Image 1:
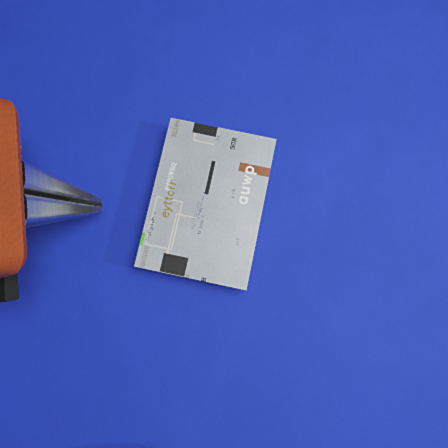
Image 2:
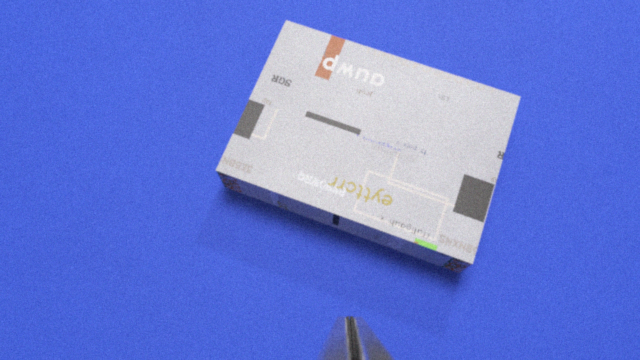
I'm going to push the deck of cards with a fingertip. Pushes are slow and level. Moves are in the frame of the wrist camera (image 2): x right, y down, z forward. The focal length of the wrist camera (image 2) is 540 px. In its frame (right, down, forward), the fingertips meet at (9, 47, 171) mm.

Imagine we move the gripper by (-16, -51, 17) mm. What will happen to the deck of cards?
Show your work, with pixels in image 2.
The push goes from (349, 327) to (300, 167).
In image 2, it goes mostly up.
The center of mass is at (369, 142).
The push's line passes left of the center of mass.
Pushing up, left of the center of mass, turns it clockwise.
Answer: It slides, and turns clockwise by about 20° (seen from above).

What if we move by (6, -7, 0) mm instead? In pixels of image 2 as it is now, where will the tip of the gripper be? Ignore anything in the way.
(367, 307)

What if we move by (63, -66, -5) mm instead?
(555, 118)
